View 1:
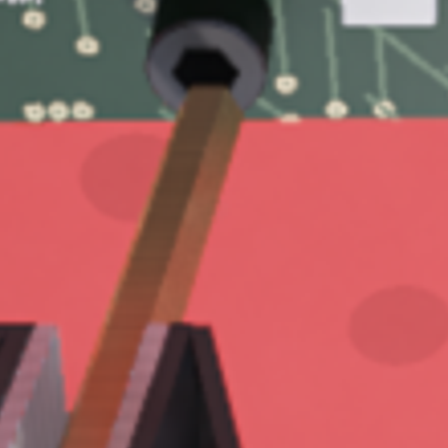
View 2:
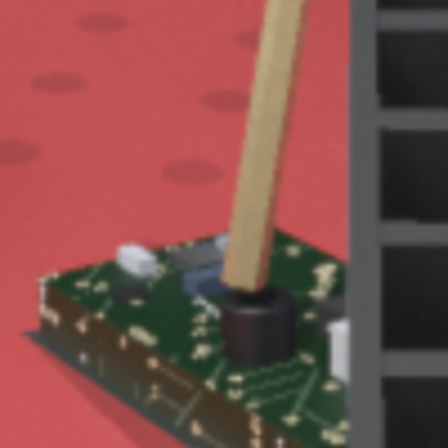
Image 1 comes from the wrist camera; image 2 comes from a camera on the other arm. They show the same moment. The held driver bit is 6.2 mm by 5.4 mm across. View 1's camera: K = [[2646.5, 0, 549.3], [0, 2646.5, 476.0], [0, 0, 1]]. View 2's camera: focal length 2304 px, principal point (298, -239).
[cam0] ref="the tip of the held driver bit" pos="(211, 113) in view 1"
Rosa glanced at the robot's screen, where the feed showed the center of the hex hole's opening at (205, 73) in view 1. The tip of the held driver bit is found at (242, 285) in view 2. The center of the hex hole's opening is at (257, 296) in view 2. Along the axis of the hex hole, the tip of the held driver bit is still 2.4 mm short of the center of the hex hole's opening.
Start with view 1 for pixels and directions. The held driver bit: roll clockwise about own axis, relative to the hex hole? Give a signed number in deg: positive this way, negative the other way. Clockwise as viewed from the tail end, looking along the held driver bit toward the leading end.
0

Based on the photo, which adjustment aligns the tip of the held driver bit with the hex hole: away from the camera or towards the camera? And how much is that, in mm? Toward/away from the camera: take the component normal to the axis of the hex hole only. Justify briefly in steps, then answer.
View 1: leading end at (211, 113), hex hole at (205, 73)
View 2: leading end at (242, 285), hex hole at (257, 296)
Let g be the gap along the axis, d the offset away from view 1's camera, and s the offset to the right in view 1
s ≈ 1.1 mm
In view 1 it looks 3.4 mm out along the axis: 0.6 g + 0.8 d = 3.4
In view 2 it looks 1.6 mm out along the axis: 0.94 g - 0.11 d - 0.34 s = 1.6
Solving: g = 2.4 mm, d = 2.5 mm
Answer: Towards, 2.5 mm

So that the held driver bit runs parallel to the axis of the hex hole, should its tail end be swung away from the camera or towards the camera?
Away

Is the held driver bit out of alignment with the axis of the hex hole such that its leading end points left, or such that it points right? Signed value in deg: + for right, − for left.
4
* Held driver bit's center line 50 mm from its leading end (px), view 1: (122, 383)
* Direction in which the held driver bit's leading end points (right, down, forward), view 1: [0.02, -0.51, 0.86]
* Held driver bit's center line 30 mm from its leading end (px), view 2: (276, 80)
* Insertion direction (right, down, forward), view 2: [0.03, 0.99, 0.13]
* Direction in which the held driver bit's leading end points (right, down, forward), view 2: [-0.16, 0.99, -0.01]
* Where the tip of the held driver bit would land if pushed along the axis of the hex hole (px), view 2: (243, 302)
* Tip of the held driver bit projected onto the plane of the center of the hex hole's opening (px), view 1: (213, 97)

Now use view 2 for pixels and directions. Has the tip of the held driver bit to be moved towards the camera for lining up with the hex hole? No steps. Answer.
No

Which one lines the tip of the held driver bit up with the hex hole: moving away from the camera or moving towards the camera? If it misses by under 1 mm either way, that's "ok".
Away
